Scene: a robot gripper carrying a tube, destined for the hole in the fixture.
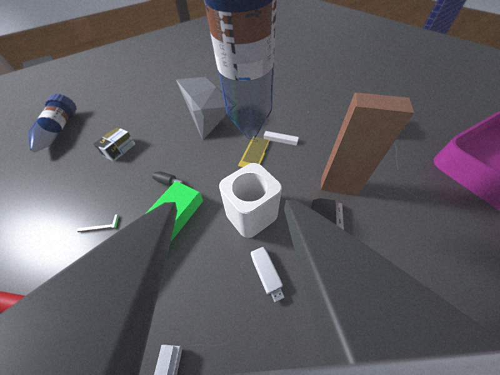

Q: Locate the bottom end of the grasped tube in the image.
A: x=251, y=136
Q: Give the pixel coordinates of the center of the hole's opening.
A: x=249, y=186
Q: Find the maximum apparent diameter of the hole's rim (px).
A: 35 px
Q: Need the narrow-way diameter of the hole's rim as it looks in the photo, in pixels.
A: 28 px
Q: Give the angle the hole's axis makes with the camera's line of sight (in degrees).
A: 35.9°
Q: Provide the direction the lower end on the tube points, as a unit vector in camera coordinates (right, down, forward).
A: [0.06, 0.48, 0.88]
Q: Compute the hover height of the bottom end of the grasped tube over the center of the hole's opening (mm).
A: 46.1 mm
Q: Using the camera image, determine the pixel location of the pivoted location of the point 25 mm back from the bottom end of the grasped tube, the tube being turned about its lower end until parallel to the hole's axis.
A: x=250, y=96
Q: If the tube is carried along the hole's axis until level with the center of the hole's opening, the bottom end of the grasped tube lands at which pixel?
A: x=252, y=182
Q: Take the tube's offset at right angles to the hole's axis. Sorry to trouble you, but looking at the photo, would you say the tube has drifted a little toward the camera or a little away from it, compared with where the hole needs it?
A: away
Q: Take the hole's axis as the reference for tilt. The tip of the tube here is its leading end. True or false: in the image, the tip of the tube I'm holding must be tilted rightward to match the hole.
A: False
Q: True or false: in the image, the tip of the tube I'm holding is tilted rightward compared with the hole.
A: True
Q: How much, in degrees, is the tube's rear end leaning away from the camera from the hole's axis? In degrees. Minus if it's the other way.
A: -6.9
